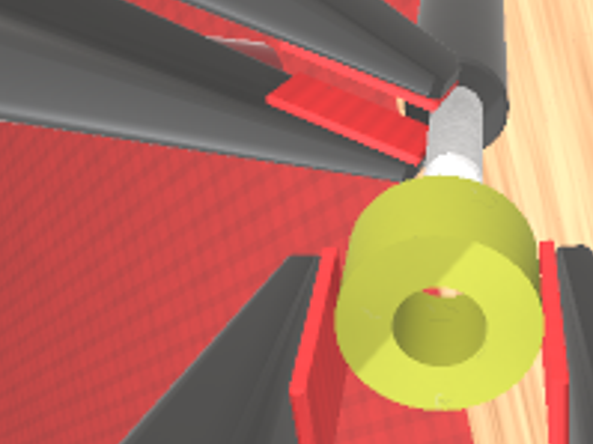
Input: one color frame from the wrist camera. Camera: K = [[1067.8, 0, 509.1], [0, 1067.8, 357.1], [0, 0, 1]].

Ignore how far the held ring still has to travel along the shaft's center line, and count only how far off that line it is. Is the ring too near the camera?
Yes
